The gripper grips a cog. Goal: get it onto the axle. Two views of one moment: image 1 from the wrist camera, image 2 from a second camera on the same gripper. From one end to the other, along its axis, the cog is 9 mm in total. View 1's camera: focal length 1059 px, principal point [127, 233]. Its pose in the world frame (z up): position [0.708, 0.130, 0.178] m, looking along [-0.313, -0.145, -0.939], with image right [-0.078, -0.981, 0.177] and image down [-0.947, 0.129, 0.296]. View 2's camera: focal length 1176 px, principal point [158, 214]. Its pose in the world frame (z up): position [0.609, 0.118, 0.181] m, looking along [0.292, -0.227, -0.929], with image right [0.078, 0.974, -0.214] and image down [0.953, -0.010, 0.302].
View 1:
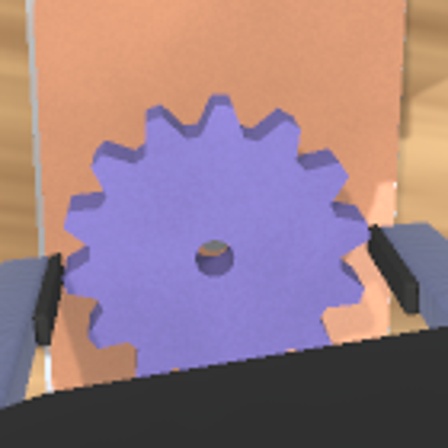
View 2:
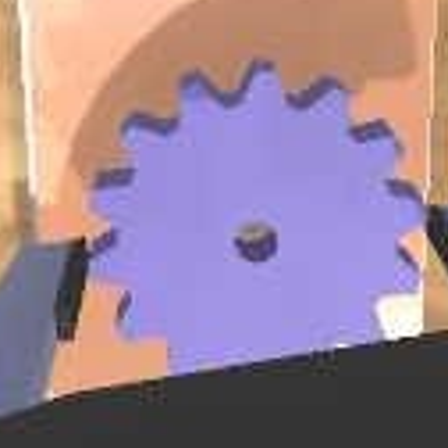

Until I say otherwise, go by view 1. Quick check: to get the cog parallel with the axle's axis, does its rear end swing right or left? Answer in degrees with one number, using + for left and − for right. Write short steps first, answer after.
Leading end at [211, 239]
10 mm back along its center line: [215, 261]
If it were straight, that would be at [215, 261]
The difference has a component of 0.0 px right
At about 7.19 px/mm, that's 0.0 / 7.19 = 0.0 mm
Its rear end leans asin(0.0 / 10) = 0° that way
Answer: 0
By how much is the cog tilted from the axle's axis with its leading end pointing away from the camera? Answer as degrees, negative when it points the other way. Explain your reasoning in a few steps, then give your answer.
If it were straight, the cog would be seen about 18° from end-on
It's seen about 18° from end-on
Its rear end leans 18 - 18 = 0°
Answer: 0
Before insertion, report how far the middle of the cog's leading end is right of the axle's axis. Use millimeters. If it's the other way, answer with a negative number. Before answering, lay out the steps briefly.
Leading end at [211, 239], axle at [214, 235]
Gap along the axis ≈ 1.5 mm
Pushed straight on, it lands at [210, 236]
Its miss has a component of 4.1 px left
Scale that way ≈ 6.69 px/mm
Offset = 4.1 / 6.69 = 0.6 mm
Answer: -0.6
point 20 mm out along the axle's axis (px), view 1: [224, 282]
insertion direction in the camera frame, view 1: [0.02, -0.30, 0.95]
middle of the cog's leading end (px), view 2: [252, 220]
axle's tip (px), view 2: [247, 217]
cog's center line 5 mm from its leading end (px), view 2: [254, 232]
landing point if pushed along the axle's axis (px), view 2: [251, 217]
